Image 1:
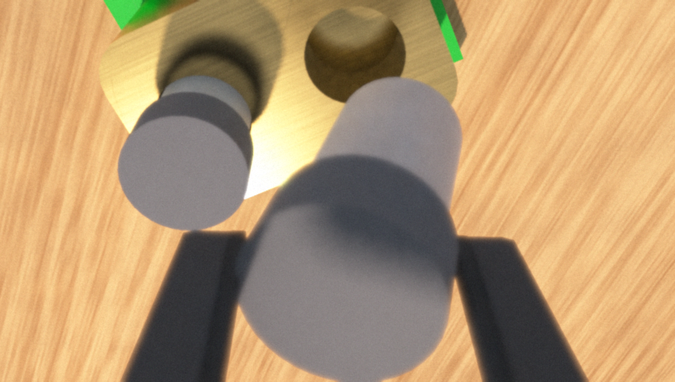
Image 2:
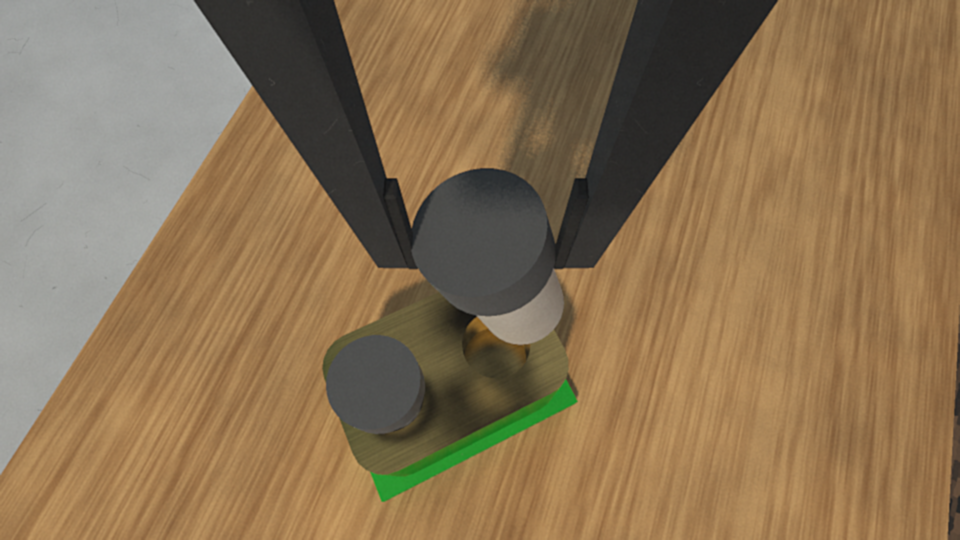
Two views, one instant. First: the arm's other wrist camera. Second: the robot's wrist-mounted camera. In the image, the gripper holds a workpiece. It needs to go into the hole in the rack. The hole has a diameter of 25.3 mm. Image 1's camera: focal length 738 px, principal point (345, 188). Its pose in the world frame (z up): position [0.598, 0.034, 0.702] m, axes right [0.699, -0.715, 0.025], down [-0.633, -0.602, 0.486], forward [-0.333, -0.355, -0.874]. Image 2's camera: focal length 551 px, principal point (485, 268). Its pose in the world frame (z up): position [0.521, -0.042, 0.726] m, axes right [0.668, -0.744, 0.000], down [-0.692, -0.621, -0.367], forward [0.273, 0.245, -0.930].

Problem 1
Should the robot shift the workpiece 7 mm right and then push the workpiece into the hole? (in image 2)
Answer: Not yet. That move goes the wrong way. Tilt the workpiece's rear end 13.8 degrees right, pivoting on its tip. Shift the workpiece 7 mm left. Then push it straight in.
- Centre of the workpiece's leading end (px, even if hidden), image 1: (399, 134)
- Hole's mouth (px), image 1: (355, 56)
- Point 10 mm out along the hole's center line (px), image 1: (356, 70)
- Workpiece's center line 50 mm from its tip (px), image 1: (343, 286)
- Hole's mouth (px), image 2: (496, 344)
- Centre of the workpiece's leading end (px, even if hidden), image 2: (522, 304)
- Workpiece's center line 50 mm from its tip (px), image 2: (480, 235)
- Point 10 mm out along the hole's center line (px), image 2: (496, 337)
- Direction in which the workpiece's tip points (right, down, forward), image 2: [0.24, 0.35, 0.91]
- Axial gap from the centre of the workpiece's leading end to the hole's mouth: 46 mm
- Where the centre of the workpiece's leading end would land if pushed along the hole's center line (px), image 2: (514, 342)
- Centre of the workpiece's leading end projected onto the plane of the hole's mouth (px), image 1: (383, 56)
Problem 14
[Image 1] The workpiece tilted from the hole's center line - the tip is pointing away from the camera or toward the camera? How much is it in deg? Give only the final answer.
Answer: Away, 2.5 degrees
